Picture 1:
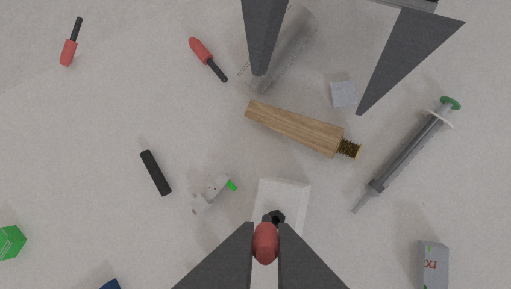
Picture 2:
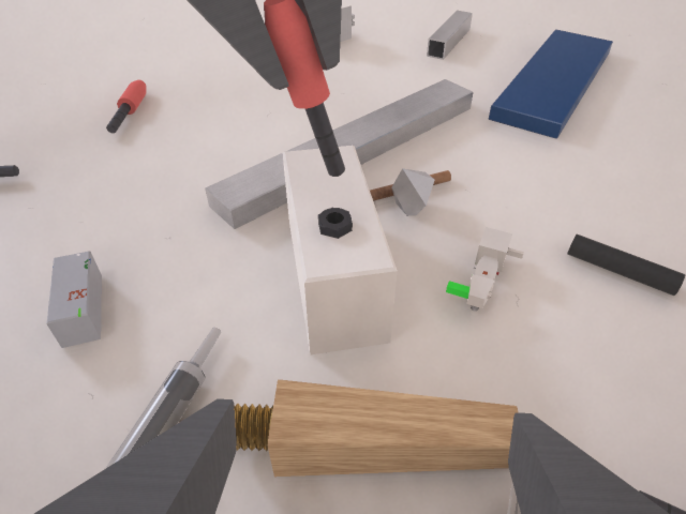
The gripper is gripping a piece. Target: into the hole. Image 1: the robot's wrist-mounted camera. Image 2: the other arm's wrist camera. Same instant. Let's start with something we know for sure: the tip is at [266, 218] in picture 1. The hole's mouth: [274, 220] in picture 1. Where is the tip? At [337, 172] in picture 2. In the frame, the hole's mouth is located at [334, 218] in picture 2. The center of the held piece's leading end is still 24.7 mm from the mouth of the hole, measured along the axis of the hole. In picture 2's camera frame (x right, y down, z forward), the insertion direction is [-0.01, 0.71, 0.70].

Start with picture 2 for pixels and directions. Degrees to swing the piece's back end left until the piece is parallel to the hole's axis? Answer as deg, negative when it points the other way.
-15
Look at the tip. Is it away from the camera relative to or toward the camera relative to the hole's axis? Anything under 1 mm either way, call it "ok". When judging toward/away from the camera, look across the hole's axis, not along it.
toward
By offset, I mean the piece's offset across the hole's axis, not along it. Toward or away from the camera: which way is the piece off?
Toward the camera
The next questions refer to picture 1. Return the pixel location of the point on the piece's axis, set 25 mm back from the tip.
[266, 230]
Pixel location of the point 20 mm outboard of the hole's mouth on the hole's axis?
[267, 225]
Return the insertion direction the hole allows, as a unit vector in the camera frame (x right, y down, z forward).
[0.29, 0.10, 0.95]
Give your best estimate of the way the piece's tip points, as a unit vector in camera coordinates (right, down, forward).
[0.05, 0.01, 1.00]
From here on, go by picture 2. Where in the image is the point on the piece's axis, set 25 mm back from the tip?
[316, 111]
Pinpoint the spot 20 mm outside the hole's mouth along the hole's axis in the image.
[334, 176]
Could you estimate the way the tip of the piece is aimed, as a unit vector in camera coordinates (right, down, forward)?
[0.26, 0.68, 0.68]
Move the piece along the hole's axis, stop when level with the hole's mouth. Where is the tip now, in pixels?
[338, 225]
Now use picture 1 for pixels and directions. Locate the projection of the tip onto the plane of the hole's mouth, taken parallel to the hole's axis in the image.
[275, 213]
